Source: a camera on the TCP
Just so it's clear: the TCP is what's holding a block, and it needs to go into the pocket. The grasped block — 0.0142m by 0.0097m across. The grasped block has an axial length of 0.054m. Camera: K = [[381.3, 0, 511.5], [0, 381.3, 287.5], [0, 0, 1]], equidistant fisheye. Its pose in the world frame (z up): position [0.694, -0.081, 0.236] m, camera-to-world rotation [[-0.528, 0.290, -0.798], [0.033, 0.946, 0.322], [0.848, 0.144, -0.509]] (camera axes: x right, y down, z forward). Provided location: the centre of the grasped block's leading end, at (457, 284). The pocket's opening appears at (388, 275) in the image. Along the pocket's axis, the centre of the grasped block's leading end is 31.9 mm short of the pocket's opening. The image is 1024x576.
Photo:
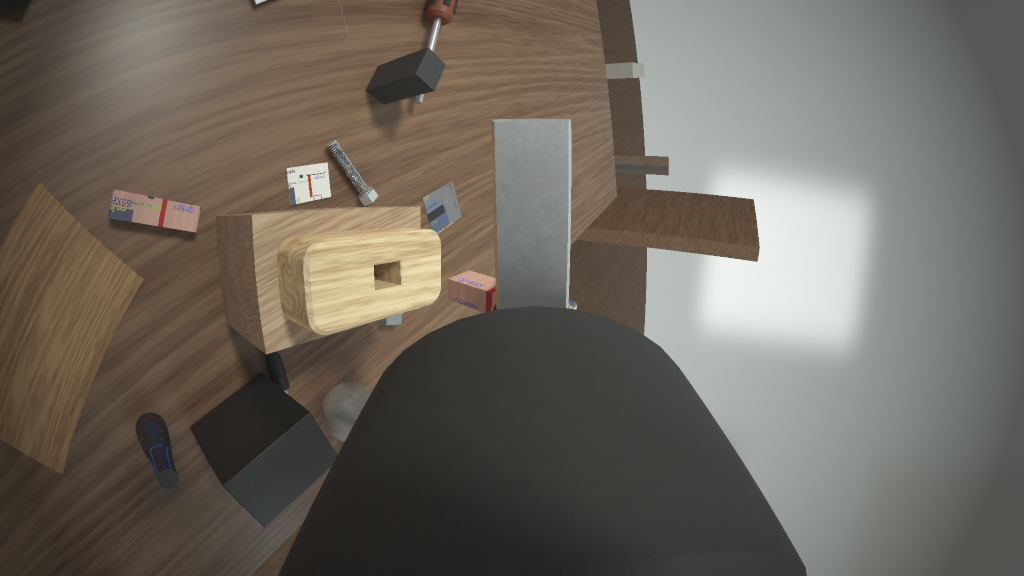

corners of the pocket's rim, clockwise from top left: (374, 265), (401, 260), (401, 285), (375, 291)
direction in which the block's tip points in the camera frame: [-0.84, -0.26, 0.49]
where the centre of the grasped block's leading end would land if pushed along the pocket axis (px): (408, 275)
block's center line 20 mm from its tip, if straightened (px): (494, 290)

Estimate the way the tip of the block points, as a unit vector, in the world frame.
[-0.02, -0.11, -0.99]

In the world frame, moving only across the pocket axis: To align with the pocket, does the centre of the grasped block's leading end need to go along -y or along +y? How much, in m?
-y, 0.0033 m

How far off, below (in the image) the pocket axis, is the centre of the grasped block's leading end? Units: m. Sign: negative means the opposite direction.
-0.0019

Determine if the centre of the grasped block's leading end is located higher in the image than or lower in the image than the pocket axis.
higher

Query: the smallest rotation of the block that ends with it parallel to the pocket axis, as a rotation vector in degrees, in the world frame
[6, -1, 0]

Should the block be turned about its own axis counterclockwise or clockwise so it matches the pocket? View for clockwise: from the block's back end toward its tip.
clockwise

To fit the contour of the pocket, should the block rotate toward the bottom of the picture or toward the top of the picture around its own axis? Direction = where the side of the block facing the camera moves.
up

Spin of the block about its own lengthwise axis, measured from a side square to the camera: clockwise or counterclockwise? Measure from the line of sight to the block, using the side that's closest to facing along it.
counterclockwise

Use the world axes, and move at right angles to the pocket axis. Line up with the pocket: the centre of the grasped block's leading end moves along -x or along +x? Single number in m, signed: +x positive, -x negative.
0.0124

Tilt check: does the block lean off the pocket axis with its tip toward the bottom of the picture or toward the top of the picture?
up

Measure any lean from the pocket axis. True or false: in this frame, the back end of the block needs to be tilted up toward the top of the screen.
True

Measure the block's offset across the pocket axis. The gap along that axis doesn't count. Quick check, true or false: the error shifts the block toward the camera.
False
